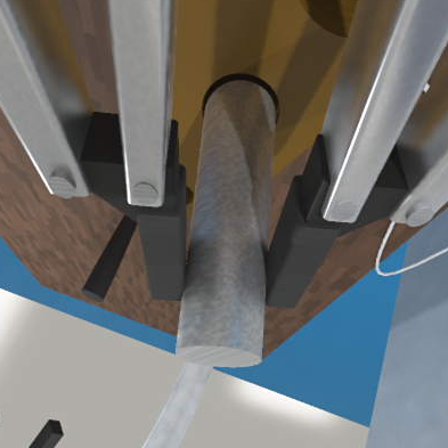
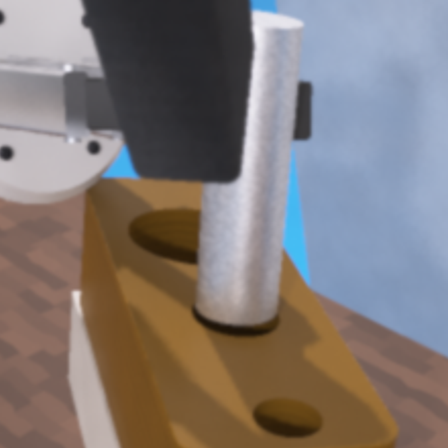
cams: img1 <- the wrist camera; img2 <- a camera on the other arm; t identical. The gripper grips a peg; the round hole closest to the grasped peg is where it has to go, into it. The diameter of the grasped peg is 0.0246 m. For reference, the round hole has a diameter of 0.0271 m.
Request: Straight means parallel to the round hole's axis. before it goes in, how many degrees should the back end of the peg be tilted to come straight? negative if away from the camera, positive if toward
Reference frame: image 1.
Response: -5.0°

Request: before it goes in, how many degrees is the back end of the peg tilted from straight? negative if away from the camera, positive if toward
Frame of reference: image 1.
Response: +5.0°

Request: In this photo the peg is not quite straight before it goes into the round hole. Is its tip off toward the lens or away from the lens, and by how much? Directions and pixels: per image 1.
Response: Away from the lens, 5.0°
